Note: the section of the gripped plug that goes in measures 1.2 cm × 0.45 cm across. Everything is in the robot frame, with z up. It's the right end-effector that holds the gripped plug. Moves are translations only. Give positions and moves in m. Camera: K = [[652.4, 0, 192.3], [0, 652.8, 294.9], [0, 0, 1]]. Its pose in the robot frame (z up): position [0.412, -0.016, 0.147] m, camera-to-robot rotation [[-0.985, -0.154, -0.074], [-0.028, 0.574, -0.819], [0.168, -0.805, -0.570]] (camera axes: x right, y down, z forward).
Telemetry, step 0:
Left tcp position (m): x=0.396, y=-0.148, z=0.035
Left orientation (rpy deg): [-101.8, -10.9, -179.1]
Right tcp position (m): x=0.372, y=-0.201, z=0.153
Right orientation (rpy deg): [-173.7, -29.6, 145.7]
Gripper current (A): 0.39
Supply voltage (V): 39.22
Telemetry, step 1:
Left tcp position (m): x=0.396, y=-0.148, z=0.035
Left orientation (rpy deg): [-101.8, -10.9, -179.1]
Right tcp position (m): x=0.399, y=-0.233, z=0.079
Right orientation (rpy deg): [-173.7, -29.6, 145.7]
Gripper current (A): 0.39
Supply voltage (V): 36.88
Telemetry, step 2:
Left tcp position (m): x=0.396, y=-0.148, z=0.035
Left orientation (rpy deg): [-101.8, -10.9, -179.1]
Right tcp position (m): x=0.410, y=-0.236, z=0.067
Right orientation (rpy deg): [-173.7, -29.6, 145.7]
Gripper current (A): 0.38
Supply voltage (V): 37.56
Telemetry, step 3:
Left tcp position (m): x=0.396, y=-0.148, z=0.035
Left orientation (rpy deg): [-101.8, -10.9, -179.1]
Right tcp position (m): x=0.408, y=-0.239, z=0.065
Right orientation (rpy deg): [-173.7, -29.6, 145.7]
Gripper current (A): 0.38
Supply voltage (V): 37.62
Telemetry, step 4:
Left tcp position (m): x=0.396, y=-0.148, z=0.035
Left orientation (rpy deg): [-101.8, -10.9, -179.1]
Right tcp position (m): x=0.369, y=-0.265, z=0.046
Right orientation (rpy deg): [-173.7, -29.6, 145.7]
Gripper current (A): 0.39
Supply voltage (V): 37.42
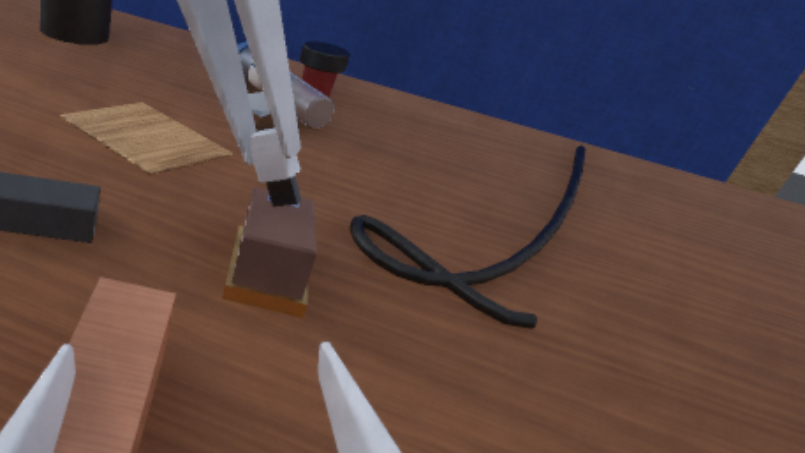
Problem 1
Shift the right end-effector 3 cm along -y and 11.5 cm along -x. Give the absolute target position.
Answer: x=0.254, y=-0.295, z=0.046
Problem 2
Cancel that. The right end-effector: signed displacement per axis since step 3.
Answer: x=-0.039, y=-0.026, z=-0.019
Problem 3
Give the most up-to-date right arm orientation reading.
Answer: [-173.7, -29.6, 145.7]
